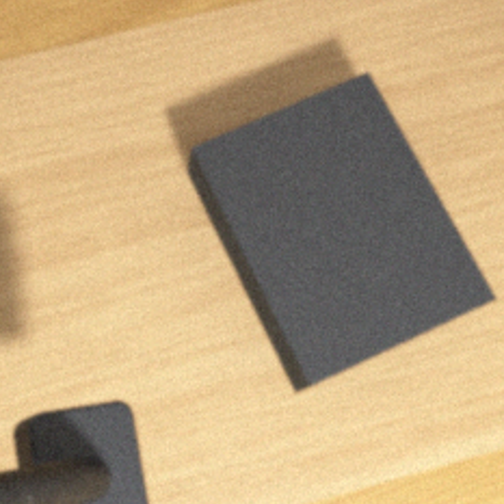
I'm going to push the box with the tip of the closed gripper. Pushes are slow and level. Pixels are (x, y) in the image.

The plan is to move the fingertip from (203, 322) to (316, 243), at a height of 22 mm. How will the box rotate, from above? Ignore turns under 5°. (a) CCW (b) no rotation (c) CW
b

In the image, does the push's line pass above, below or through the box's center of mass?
Through it

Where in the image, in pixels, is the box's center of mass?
(331, 232)

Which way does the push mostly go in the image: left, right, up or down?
right
